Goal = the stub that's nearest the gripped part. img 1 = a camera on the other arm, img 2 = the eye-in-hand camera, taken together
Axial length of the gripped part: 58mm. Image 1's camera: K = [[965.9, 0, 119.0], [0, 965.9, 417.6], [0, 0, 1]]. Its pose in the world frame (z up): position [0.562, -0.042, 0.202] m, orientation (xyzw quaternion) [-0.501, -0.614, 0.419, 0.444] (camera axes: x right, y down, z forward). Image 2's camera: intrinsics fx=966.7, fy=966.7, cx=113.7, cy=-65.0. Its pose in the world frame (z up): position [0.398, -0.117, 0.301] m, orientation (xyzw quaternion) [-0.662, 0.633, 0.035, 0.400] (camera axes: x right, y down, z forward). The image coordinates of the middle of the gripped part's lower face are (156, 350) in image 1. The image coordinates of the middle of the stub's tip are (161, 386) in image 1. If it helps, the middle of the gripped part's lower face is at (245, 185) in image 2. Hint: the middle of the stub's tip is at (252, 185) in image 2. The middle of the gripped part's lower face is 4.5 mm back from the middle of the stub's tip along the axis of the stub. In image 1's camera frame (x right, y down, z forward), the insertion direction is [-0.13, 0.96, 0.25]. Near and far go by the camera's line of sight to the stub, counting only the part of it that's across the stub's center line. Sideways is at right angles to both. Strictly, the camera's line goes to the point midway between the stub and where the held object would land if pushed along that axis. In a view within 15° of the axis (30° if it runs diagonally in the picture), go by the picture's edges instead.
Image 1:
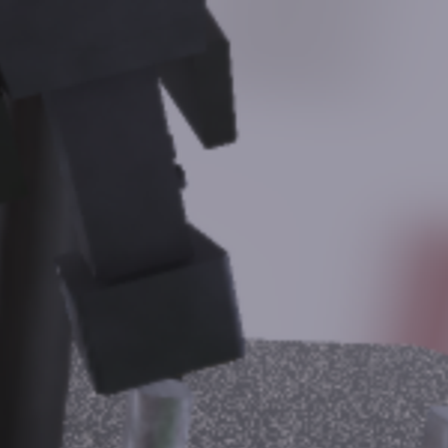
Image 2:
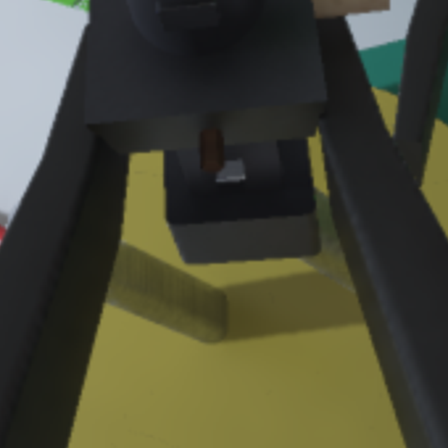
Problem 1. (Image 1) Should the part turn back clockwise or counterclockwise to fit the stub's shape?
clockwise
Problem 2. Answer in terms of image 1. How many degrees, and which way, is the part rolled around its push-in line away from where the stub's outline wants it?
3° counterclockwise.
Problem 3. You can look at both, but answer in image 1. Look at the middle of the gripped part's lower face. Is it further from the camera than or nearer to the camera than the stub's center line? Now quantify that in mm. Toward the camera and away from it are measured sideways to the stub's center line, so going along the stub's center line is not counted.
Further, 1 mm
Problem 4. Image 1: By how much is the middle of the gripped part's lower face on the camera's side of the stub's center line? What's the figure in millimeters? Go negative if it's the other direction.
-1
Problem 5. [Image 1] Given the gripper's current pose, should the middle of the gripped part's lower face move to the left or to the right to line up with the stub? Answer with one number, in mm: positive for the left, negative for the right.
-1
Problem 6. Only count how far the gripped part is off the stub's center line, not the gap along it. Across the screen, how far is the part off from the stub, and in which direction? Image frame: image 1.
1 mm to the left
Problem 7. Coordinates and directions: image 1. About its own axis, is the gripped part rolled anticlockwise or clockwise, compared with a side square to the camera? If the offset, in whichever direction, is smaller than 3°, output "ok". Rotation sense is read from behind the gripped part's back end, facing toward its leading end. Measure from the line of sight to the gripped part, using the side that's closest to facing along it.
Anticlockwise
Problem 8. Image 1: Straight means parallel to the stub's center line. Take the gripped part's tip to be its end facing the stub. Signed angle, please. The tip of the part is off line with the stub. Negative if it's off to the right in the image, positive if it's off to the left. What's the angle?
-19°
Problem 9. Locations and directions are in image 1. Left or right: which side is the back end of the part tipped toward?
Left
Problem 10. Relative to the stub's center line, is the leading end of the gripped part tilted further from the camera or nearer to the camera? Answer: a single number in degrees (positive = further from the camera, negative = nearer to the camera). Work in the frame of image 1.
10
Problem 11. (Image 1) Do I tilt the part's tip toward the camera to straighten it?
Yes.
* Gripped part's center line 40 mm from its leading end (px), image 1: (85, 36)
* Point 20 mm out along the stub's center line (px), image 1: (182, 235)
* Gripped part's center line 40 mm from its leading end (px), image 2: (205, 25)
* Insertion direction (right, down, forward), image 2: [0.55, 0.49, 0.68]
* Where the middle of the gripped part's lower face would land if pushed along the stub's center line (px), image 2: (259, 194)
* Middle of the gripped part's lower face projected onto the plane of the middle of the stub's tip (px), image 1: (151, 383)
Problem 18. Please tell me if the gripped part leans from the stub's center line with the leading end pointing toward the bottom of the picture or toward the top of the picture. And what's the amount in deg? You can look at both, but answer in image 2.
Down, 18°
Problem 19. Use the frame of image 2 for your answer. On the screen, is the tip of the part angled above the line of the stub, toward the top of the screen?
No
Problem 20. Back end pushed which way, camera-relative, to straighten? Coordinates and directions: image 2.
Away from the camera.
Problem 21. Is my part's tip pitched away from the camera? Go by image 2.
Yes.
